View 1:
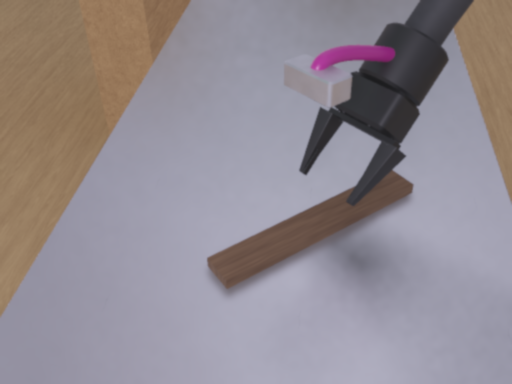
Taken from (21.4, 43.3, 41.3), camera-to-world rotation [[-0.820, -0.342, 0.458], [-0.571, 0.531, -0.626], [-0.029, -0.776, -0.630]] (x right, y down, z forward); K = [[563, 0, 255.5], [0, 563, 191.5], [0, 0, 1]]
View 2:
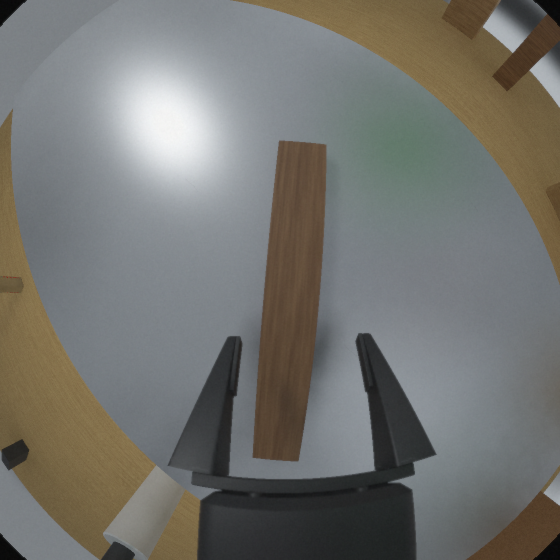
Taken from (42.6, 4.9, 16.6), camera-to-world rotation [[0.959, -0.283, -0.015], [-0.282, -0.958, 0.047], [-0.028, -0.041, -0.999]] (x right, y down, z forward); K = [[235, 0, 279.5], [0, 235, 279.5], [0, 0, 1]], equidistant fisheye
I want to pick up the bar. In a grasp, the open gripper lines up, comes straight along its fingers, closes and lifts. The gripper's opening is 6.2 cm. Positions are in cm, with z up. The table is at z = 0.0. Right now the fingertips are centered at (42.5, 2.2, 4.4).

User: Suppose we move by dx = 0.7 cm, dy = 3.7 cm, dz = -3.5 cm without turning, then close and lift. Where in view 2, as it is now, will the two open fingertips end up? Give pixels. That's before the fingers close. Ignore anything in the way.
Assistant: (245, 274) and (336, 272)

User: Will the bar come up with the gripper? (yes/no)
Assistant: yes

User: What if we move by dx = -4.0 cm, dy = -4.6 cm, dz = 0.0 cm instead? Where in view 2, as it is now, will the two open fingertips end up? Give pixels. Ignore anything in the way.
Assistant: (205, 423) and (308, 427)
